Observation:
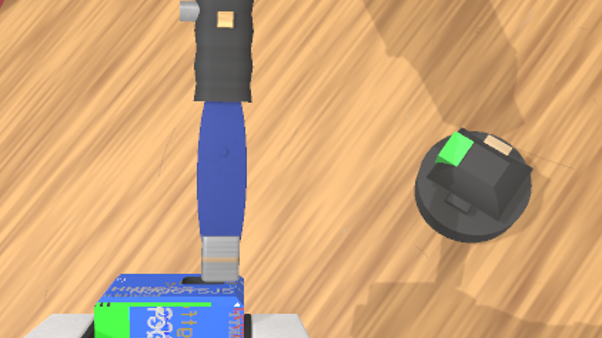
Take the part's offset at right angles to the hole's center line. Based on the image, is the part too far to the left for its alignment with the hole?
No
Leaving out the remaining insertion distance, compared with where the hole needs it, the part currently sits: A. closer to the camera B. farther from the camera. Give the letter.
A
